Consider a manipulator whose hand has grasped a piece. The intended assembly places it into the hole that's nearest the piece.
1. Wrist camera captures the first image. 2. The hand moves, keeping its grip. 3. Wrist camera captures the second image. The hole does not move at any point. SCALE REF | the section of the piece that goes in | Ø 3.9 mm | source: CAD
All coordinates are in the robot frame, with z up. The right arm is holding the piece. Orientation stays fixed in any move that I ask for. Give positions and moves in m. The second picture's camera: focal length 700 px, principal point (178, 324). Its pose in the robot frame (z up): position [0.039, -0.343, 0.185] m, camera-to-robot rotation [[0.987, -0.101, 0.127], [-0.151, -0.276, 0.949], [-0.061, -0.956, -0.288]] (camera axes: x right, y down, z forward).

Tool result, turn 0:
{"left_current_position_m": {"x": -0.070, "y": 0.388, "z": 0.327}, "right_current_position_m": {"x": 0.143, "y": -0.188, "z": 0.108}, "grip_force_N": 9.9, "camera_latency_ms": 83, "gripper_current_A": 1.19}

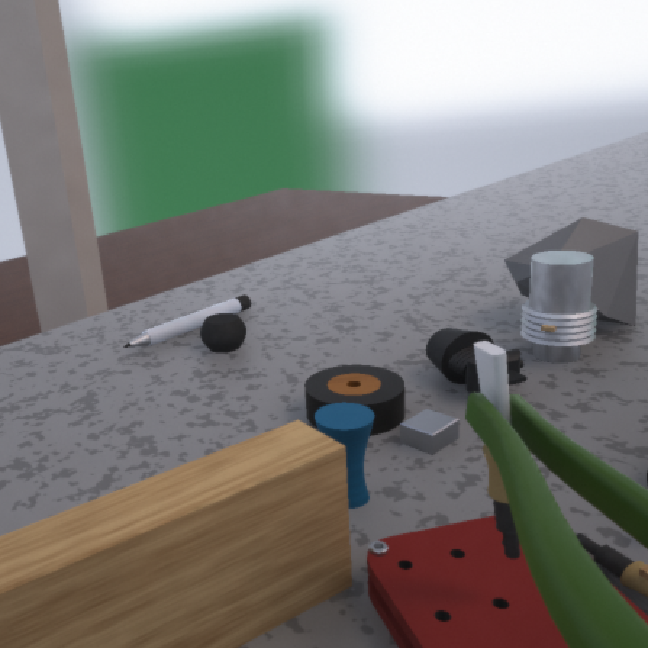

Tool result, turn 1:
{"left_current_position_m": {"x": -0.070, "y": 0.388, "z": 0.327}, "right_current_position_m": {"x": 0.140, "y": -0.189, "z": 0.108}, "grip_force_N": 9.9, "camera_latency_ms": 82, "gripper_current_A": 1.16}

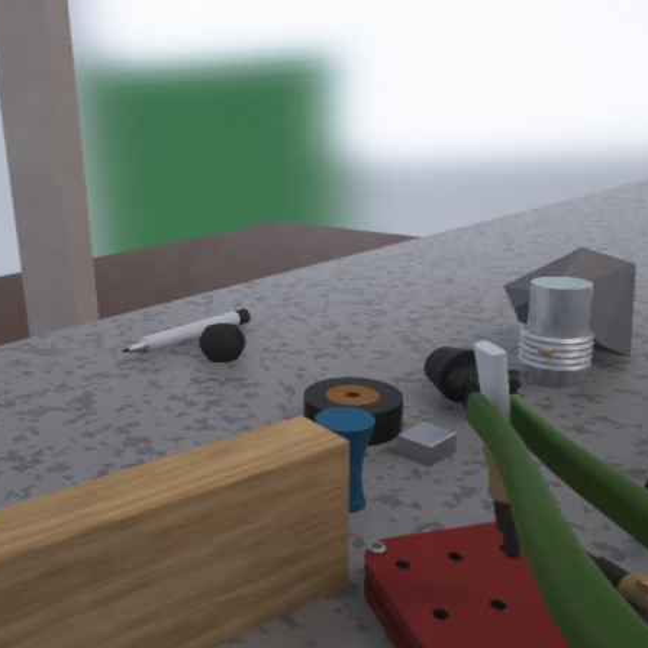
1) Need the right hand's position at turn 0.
{"x": 0.143, "y": -0.188, "z": 0.108}
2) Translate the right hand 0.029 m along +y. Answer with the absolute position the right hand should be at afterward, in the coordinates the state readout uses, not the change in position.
{"x": 0.140, "y": -0.160, "z": 0.108}
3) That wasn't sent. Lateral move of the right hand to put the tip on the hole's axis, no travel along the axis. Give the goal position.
{"x": 0.137, "y": -0.189, "z": 0.108}
